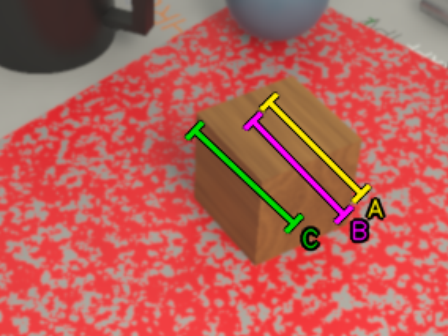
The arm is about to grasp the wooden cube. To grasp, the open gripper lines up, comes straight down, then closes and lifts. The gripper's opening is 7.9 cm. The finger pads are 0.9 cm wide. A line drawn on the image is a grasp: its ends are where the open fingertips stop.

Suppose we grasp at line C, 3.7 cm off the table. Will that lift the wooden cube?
Yes
